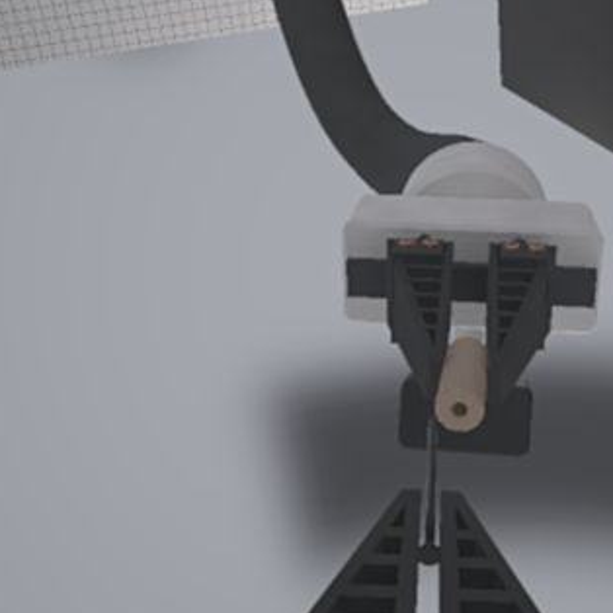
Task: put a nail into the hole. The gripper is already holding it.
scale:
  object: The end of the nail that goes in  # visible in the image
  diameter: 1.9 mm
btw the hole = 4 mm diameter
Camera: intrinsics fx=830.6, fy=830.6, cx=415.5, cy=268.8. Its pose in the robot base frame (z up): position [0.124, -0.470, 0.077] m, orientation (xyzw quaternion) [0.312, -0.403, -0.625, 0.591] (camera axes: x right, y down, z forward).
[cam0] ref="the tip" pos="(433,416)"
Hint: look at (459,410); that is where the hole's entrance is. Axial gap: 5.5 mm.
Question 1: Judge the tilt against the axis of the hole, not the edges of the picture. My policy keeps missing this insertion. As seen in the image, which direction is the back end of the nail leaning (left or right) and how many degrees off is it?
Right, 4.5 degrees
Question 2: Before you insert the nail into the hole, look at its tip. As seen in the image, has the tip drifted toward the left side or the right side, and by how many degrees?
The left side, 4.5 degrees
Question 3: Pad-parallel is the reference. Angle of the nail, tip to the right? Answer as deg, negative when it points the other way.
0.0
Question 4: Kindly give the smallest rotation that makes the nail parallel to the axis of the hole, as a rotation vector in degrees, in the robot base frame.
[1, -3, 5]
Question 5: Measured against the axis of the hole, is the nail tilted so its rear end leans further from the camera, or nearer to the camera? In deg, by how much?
3.7° nearer
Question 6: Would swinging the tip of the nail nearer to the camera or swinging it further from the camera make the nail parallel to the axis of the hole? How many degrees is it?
3.7° nearer
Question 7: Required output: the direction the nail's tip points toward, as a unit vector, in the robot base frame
[-0.97, 0.09, 0.23]
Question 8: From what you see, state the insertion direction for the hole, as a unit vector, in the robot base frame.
[-0.98, 0.00, 0.18]
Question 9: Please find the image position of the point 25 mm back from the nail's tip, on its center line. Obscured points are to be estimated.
(431,467)
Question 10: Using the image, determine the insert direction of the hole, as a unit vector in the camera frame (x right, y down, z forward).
[0.12, -0.32, 0.94]
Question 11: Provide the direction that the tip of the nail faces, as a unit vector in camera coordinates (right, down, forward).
[0.03, -0.27, 0.96]
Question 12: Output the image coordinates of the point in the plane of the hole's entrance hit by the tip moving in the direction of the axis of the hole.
(435,405)
